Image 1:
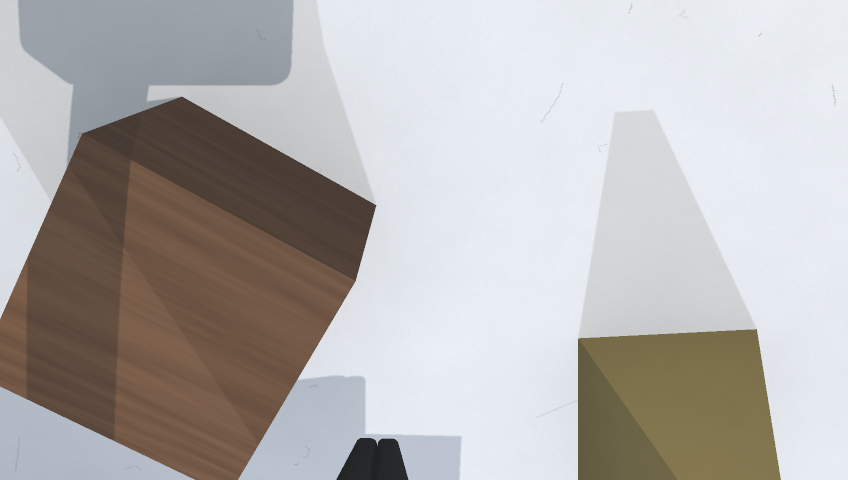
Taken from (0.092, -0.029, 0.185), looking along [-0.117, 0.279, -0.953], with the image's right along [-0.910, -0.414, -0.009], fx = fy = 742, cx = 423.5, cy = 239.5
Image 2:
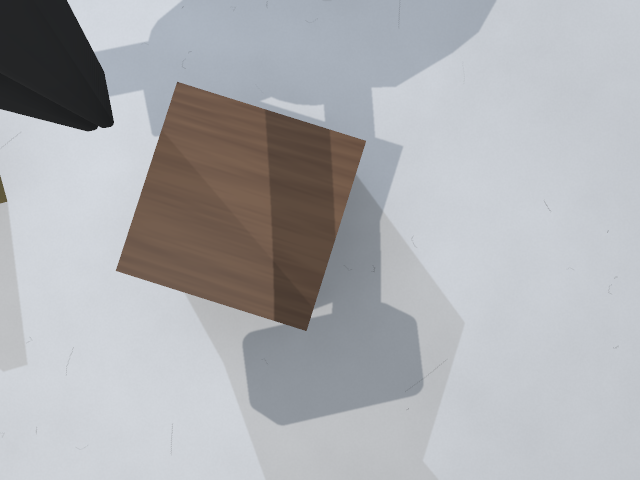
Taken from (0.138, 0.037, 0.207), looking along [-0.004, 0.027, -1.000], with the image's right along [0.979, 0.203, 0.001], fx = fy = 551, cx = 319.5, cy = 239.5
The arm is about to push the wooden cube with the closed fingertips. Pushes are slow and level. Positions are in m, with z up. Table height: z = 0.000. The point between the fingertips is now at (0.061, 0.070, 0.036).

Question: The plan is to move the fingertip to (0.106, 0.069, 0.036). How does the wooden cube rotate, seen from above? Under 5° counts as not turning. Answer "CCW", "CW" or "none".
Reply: CW

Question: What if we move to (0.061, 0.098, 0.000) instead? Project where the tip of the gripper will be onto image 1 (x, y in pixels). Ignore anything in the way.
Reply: (347, 470)

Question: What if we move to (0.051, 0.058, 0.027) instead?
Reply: (436, 422)

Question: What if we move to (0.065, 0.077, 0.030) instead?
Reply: (349, 468)

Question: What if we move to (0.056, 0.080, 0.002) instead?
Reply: (386, 430)

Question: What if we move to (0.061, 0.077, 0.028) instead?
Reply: (368, 470)
